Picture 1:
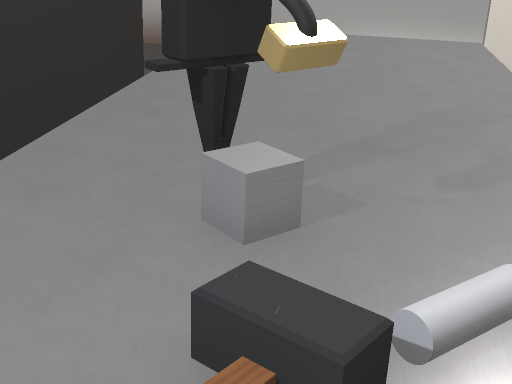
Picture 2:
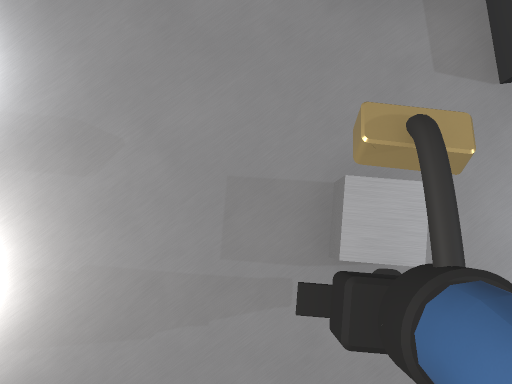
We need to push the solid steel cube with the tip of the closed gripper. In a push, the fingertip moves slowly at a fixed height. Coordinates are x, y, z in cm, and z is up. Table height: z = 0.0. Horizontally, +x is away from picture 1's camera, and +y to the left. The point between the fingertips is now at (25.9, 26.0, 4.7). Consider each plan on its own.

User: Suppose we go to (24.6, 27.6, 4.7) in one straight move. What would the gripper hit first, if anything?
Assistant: Nothing

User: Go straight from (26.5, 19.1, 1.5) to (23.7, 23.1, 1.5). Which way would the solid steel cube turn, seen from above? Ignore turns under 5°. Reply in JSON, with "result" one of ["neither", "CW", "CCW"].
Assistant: {"result": "CCW"}

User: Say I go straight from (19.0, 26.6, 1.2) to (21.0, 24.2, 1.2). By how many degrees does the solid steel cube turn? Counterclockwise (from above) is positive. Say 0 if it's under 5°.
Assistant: 0

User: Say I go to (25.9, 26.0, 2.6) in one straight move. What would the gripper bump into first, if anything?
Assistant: Nothing

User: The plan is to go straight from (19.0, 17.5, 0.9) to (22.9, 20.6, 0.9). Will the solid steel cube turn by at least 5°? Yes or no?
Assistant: Yes

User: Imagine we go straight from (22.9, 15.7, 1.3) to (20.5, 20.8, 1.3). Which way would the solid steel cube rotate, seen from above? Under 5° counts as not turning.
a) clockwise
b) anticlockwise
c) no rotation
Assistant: a

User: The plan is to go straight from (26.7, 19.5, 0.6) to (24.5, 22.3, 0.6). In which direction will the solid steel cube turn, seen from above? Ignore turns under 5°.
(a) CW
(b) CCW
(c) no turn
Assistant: b
